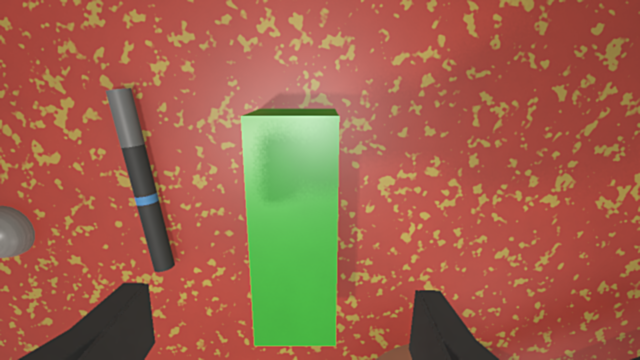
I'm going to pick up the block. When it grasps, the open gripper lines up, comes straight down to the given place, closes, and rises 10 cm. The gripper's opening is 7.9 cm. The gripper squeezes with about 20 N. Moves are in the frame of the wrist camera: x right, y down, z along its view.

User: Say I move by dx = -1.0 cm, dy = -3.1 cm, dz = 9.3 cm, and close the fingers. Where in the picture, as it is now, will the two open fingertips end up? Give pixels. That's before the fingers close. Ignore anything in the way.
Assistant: (213, 196) and (351, 200)

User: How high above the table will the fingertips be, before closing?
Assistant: 7.2 cm

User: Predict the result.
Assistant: The fingers miss it, and close on air.

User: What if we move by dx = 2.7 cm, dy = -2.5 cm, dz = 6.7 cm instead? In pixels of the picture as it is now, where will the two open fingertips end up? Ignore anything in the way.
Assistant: (272, 211) and (431, 215)

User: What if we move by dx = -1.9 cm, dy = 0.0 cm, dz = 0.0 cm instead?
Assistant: (90, 313) and (349, 320)

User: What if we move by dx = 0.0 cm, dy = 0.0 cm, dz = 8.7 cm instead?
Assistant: (227, 253) and (370, 257)

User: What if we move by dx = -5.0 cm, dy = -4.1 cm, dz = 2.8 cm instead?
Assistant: (56, 179) and (262, 185)
